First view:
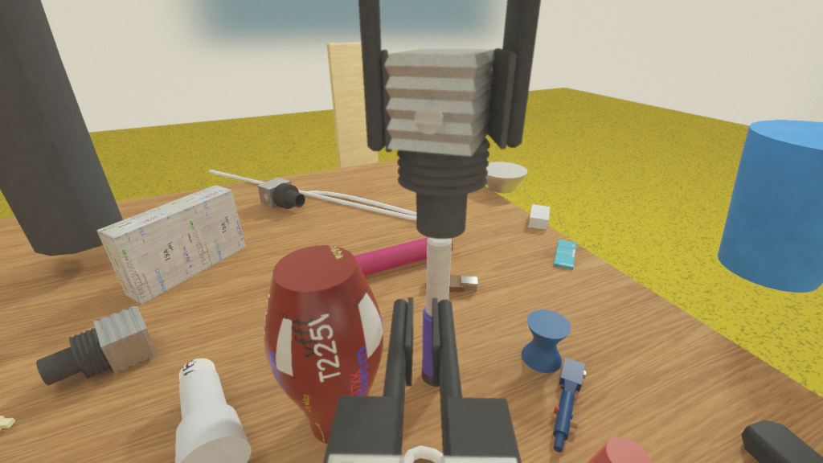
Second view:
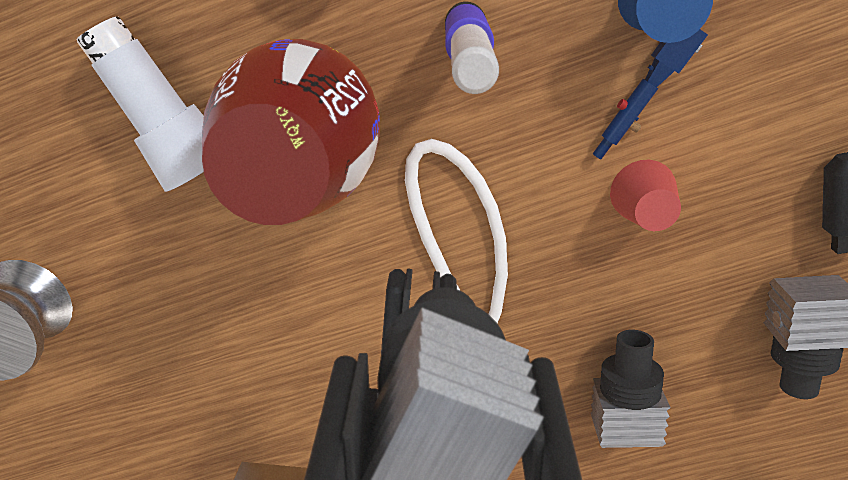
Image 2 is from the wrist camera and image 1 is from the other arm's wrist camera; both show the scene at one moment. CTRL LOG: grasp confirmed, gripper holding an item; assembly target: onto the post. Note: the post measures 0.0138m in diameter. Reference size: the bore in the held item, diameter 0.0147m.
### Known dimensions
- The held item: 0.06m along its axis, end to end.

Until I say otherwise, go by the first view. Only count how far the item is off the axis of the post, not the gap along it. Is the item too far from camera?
No

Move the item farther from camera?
Yes

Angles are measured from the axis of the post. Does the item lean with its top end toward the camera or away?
away

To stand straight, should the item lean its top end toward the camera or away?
toward

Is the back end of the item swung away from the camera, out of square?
Yes
